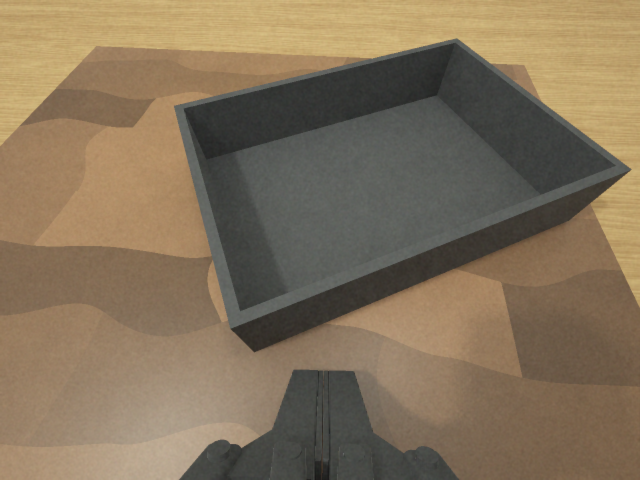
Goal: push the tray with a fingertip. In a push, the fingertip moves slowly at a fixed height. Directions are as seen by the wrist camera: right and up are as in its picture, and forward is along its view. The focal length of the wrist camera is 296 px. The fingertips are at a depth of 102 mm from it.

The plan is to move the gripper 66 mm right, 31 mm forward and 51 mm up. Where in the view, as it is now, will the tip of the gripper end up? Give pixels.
[469, 238]

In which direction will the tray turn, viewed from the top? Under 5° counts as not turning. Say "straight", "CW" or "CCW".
CCW

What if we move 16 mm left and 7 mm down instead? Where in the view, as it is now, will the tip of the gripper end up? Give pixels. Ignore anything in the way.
[276, 405]
